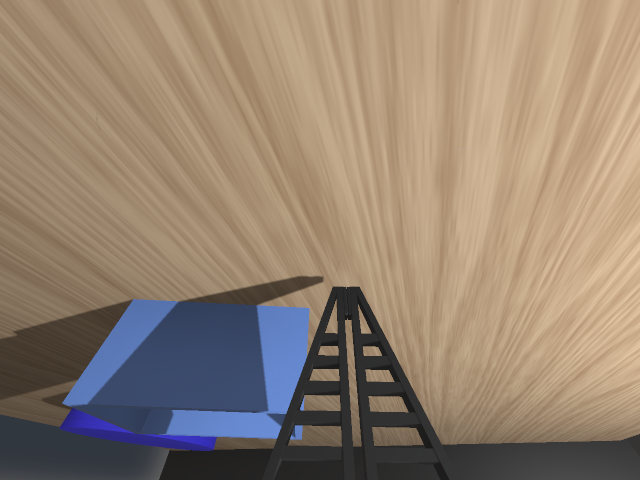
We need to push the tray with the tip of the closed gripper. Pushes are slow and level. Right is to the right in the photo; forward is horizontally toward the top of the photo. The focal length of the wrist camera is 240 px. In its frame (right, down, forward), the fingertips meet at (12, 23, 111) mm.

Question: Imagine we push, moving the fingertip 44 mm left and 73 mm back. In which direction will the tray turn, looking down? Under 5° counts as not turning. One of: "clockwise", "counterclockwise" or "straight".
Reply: clockwise

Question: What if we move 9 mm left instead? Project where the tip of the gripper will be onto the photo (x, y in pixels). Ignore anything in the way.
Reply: (327, 289)

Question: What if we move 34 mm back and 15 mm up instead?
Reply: (342, 353)

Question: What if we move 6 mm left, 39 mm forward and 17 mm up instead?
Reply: (337, 258)
